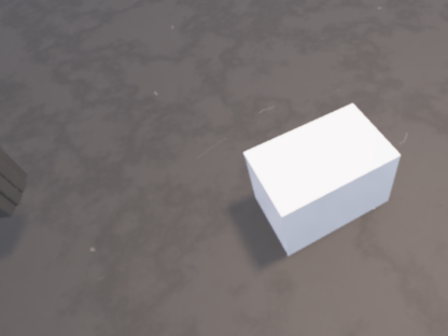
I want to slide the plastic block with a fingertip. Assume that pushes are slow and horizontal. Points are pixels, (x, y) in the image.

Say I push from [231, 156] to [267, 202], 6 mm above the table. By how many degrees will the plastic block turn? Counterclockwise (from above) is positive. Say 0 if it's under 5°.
31
